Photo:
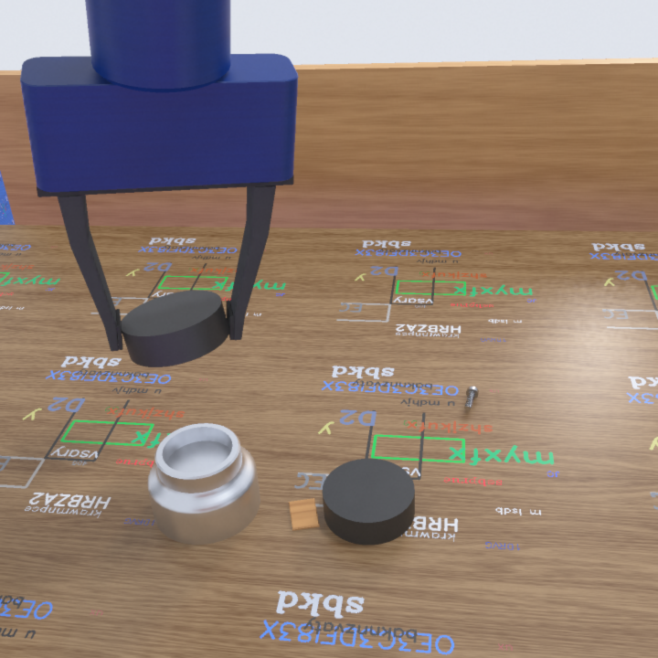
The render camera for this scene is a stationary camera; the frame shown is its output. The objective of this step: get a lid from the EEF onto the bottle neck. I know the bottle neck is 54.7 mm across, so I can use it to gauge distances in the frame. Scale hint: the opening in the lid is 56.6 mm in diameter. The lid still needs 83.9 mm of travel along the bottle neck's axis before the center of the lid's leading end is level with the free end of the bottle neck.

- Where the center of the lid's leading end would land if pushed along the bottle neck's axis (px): (199, 452)
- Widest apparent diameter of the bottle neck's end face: 83 px
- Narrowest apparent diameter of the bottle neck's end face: 52 px
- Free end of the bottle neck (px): (197, 448)
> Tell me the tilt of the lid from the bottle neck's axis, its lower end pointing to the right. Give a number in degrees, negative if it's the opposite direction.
6
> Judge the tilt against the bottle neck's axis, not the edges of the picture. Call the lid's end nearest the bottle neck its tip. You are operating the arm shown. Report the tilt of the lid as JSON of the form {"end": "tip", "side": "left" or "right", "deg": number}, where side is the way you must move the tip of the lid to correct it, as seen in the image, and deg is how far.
{"end": "tip", "side": "left", "deg": 6}
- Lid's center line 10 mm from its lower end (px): (175, 327)
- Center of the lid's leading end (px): (179, 342)
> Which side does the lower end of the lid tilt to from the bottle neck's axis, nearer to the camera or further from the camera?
Nearer
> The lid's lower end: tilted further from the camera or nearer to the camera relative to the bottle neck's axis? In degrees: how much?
8° nearer
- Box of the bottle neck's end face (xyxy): [156, 423, 238, 476]
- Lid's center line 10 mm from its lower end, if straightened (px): (177, 327)
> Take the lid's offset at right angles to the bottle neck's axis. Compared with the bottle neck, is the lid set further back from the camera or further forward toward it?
Further forward
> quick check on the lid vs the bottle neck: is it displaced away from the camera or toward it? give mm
toward the camera, 4.3 mm
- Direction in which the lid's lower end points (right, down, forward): [0.19, 0.89, 0.41]
